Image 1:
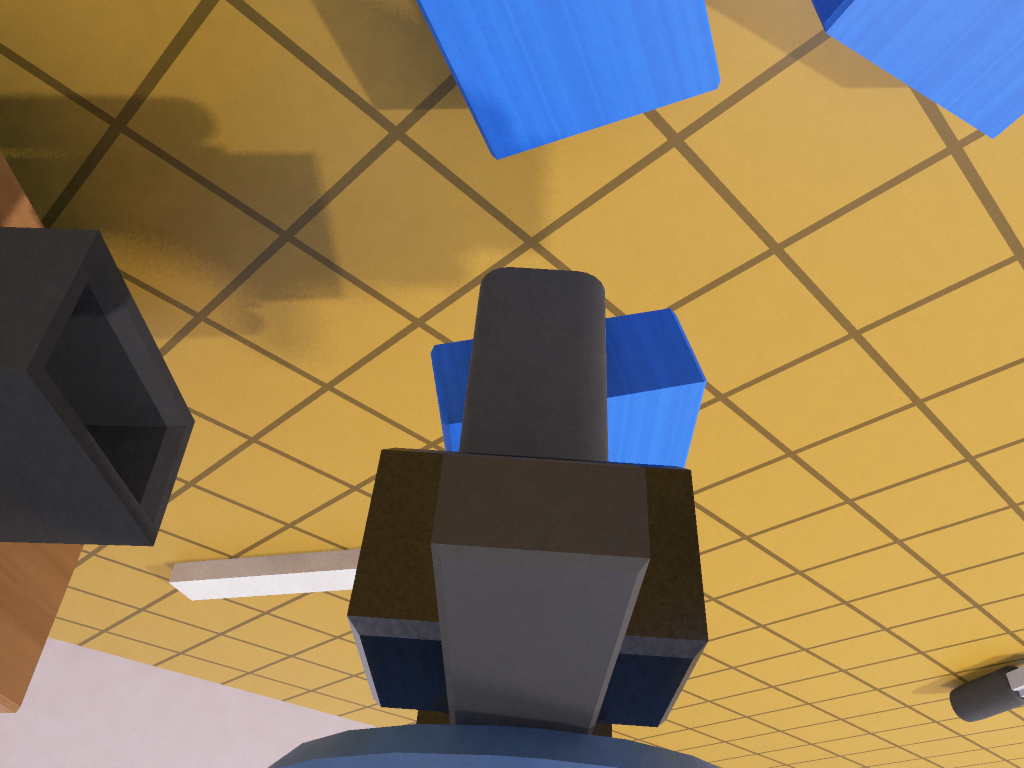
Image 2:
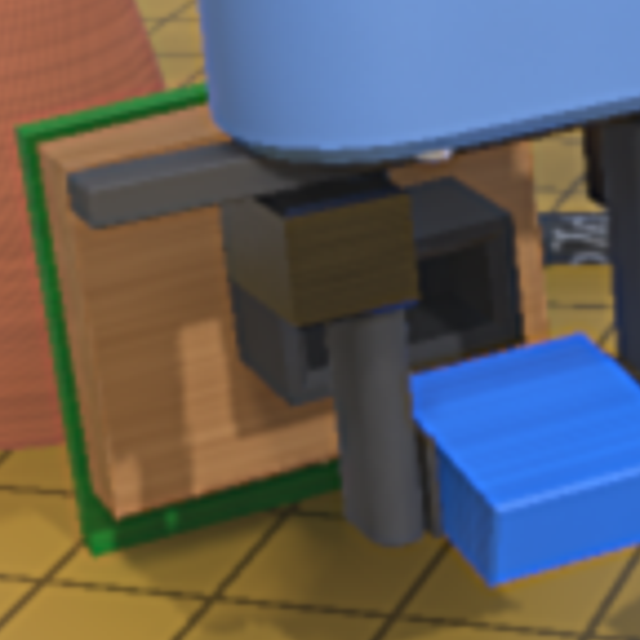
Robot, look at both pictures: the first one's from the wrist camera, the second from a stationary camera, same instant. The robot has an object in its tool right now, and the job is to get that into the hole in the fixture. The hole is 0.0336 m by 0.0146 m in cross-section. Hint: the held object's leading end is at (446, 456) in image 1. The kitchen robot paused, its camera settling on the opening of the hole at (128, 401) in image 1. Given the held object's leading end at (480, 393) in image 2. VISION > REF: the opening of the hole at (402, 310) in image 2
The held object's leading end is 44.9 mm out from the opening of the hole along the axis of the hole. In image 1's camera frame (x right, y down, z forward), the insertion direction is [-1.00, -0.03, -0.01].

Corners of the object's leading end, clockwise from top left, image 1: (430, 353), (442, 424), (461, 546), (449, 480)
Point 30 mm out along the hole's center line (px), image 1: (341, 407)
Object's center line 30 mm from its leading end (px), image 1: (645, 422)
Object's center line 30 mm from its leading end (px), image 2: (582, 502)
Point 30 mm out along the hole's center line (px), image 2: (480, 370)
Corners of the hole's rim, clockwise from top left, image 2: (302, 294), (491, 245), (499, 326), (313, 376)
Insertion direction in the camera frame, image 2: [-0.32, -0.30, 0.90]
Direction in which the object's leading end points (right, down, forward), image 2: [-0.38, -0.48, 0.80]
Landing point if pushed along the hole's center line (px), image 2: (363, 301)
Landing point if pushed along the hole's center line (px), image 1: (137, 447)

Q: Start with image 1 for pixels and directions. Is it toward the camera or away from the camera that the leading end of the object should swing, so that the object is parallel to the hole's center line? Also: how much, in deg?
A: Away, 5 degrees

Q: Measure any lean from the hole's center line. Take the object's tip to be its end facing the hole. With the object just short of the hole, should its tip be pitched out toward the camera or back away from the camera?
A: Back away from the camera

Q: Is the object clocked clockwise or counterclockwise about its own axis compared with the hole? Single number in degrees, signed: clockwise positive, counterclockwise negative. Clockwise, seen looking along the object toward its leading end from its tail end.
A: +2

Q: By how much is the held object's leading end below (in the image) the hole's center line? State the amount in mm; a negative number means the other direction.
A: +7

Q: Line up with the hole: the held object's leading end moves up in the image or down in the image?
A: Up

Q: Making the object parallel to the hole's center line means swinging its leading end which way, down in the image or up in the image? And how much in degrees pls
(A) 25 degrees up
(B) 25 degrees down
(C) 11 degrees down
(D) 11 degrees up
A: D

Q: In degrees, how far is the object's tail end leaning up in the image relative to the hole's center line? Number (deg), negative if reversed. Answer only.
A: +11

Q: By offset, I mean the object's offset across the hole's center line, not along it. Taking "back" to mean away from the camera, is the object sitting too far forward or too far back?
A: too far back

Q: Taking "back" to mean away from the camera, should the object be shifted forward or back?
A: forward

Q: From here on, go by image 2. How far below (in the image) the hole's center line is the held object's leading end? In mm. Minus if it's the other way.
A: -2

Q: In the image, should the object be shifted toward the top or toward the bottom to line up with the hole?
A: Toward the bottom

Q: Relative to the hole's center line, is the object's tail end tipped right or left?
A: Right

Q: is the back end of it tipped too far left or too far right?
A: right
